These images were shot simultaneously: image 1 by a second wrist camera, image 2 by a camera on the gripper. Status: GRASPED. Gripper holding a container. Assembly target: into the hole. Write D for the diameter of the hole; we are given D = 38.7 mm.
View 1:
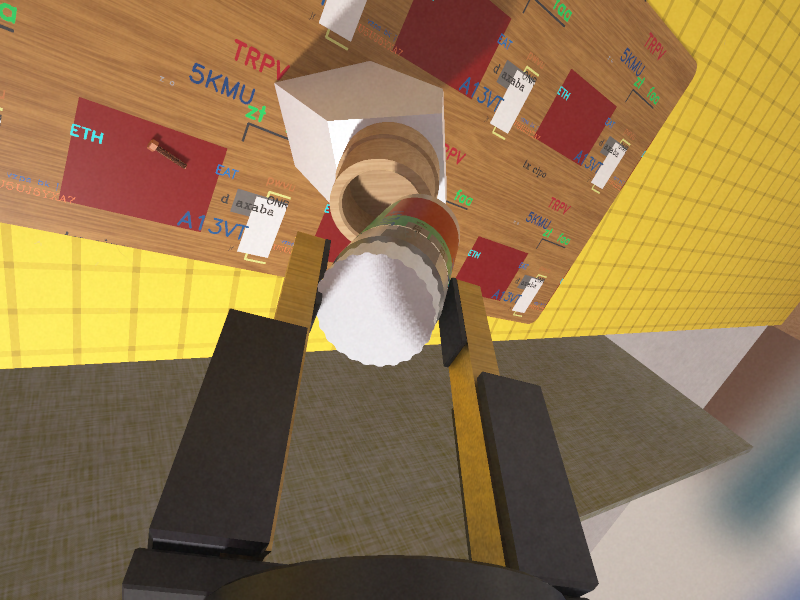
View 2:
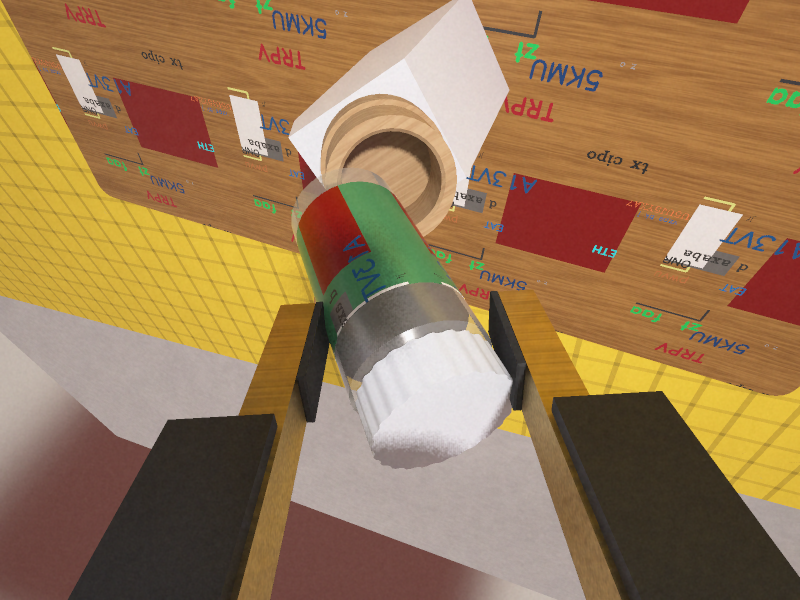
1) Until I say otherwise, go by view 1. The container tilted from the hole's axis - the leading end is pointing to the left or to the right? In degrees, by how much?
8° right
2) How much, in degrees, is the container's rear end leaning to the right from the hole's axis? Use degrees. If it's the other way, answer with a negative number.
-8
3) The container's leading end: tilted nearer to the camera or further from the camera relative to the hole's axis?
further
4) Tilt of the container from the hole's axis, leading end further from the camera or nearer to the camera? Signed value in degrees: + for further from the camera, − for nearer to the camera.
16
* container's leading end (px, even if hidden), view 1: (419, 234)
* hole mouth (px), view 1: (381, 209)
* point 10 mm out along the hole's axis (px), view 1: (378, 219)
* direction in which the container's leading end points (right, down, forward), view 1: [0.19, -0.38, 0.91]
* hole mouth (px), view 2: (392, 185)
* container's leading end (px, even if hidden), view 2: (343, 214)
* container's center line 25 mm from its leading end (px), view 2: (364, 256)
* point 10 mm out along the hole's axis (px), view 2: (395, 193)
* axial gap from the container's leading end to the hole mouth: 15.3 mm
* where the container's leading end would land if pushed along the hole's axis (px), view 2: (342, 200)
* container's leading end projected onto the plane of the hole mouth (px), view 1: (421, 217)
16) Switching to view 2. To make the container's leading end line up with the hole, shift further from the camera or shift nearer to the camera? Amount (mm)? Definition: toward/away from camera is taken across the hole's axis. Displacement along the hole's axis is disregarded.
1.3 mm nearer
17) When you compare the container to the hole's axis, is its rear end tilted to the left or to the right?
right
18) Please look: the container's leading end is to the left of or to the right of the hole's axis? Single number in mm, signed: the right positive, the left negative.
-19.5
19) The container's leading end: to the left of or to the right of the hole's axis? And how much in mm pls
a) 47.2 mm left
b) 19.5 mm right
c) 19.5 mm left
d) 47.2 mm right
c
